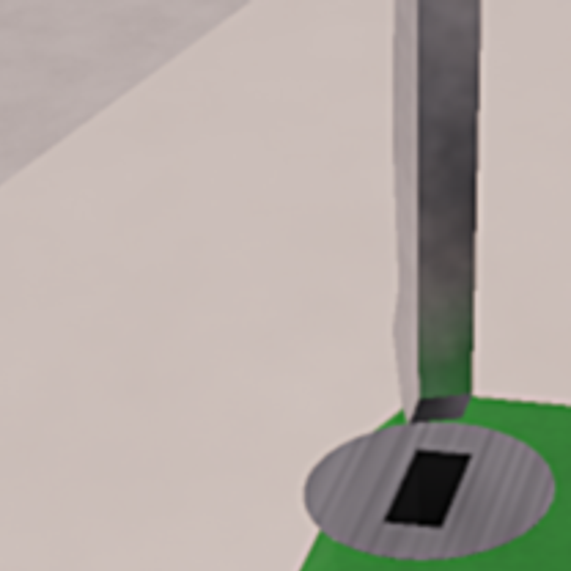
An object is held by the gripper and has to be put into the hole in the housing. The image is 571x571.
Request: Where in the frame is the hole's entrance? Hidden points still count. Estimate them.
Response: [428, 488]
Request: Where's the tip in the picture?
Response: [431, 410]
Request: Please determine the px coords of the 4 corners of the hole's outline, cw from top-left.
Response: [416, 449], [473, 454], [442, 529], [382, 523]
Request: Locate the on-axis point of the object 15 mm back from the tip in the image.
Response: [432, 130]
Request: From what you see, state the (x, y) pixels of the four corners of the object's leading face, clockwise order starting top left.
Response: [400, 402], [453, 397], [461, 418], [408, 424]
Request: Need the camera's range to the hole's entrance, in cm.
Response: 9.9 cm
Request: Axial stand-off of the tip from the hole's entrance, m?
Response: 0.0026 m
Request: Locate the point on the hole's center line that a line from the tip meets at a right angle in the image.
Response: [426, 444]
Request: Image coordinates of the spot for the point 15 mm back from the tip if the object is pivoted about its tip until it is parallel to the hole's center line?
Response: [417, 123]
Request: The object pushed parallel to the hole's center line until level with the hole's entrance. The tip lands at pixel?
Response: [433, 454]
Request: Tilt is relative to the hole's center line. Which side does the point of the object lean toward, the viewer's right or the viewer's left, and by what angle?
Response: The viewer's left, 2.6°
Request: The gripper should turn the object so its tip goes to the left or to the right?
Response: So the tip goes to the right.
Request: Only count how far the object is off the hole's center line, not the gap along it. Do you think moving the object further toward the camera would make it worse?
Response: No
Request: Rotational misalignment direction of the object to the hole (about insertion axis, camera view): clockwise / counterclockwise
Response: counterclockwise
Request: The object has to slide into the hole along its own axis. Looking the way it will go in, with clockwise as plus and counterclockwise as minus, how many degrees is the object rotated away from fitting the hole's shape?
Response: -25.3°
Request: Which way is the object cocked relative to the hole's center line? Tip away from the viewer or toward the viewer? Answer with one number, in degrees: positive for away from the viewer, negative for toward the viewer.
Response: 3.0
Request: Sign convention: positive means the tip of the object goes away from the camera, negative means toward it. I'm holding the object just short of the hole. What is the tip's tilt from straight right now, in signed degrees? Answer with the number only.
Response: 3.0
